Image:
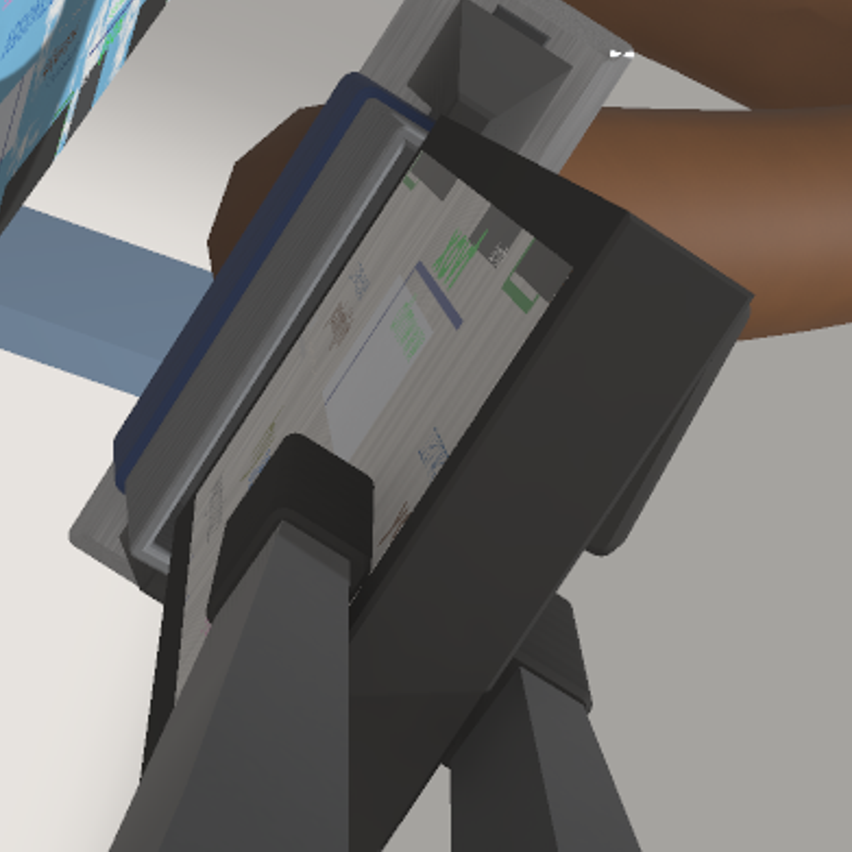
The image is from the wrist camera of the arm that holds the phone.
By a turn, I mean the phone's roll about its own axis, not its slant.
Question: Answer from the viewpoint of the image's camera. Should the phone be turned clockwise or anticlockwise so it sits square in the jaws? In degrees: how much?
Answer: 0°

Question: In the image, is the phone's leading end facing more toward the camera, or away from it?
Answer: Away
